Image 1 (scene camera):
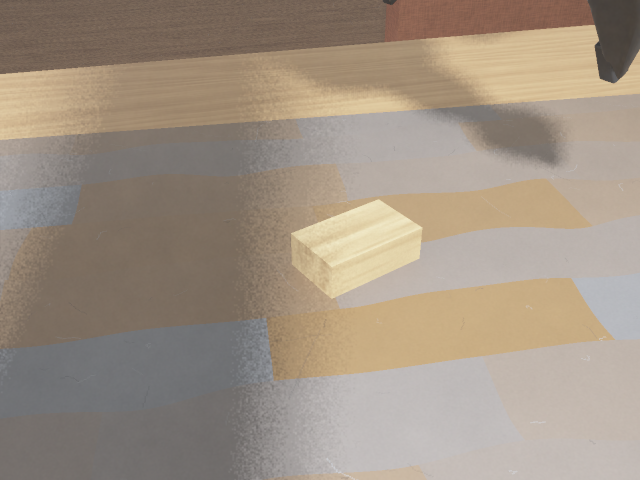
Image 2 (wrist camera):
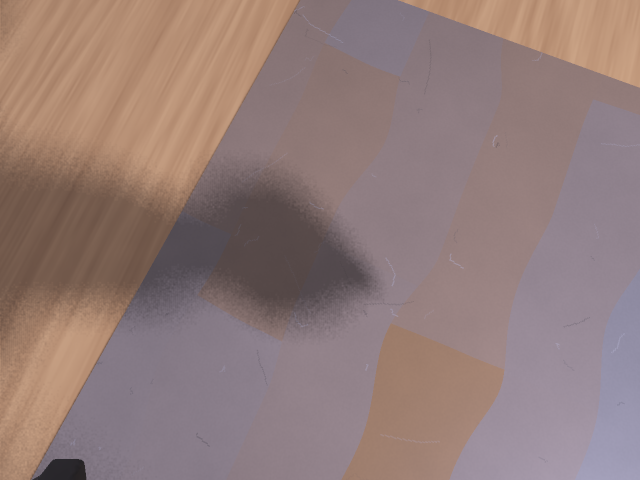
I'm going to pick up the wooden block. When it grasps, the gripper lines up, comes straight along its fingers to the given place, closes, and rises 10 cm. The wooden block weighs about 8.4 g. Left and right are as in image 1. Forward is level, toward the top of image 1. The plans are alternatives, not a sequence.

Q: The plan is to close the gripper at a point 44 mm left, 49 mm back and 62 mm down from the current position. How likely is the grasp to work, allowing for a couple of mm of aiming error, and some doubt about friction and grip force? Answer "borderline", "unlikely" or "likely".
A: likely

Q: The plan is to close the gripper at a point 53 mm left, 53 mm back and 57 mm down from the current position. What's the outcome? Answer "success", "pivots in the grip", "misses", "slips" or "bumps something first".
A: success

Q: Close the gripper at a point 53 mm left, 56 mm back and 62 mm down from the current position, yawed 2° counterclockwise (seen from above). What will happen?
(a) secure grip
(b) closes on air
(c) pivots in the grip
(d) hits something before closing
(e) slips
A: a

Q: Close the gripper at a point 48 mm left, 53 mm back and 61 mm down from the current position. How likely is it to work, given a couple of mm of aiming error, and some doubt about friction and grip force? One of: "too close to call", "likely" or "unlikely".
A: likely

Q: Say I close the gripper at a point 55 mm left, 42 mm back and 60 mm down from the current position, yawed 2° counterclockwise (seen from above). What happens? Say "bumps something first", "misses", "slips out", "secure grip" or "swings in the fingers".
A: secure grip
